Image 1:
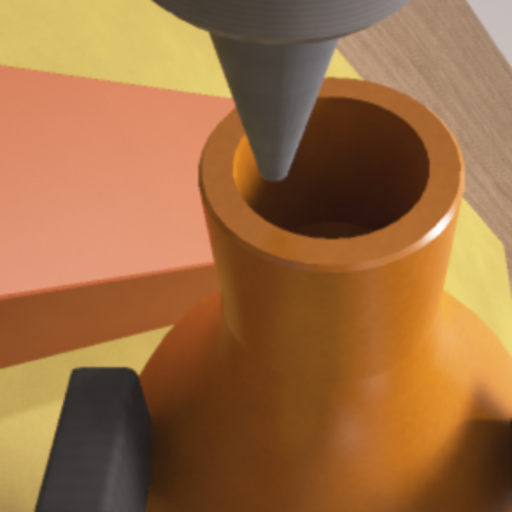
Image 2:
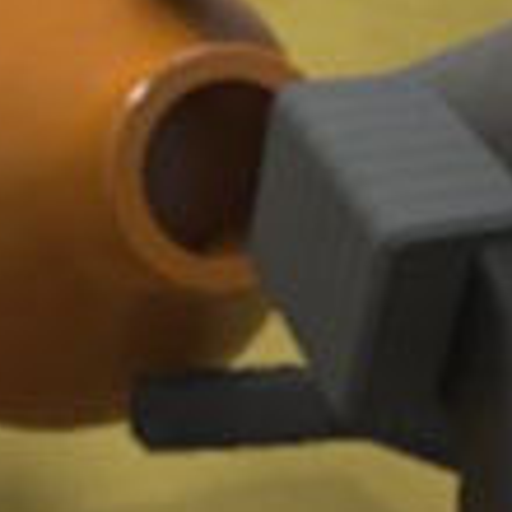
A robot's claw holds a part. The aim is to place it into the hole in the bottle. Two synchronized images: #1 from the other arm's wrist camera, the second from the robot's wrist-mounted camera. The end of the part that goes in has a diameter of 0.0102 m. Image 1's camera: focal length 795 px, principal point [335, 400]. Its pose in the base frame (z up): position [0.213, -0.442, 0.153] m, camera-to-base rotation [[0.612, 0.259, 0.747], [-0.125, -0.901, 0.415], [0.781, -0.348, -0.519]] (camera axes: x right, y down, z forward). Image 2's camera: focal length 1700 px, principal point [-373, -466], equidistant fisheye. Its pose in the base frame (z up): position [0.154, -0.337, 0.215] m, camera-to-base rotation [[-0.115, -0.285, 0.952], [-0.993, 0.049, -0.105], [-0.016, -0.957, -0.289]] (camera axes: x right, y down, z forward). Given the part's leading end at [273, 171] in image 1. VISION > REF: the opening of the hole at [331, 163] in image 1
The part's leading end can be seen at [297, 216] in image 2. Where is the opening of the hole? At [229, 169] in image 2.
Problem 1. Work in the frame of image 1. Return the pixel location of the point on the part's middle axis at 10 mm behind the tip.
[274, 50]
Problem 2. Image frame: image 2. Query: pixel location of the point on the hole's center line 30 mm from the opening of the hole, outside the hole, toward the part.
[375, 156]
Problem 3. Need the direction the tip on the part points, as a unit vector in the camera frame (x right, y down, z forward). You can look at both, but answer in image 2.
[0.03, 0.44, 0.90]
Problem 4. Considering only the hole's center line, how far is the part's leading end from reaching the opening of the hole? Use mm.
3.8 mm
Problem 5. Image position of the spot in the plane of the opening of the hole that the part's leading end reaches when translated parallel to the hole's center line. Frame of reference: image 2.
[281, 216]
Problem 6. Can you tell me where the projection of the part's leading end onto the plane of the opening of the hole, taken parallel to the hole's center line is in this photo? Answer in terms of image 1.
[276, 207]
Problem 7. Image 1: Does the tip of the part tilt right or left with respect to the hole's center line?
left
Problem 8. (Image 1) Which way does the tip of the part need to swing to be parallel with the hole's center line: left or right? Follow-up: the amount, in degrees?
right, 4°
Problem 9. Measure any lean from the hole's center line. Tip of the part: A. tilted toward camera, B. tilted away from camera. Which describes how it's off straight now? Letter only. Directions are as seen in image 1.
A
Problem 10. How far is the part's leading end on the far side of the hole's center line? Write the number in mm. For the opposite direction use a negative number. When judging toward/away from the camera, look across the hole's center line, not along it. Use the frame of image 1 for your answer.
-4.5
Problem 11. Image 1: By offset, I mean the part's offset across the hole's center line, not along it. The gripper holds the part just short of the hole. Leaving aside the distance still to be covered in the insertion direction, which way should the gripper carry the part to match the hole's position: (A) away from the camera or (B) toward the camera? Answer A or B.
A
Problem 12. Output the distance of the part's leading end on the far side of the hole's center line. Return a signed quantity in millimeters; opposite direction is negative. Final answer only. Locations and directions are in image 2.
4.8
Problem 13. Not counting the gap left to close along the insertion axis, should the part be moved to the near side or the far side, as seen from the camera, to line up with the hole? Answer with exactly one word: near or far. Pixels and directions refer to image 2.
near
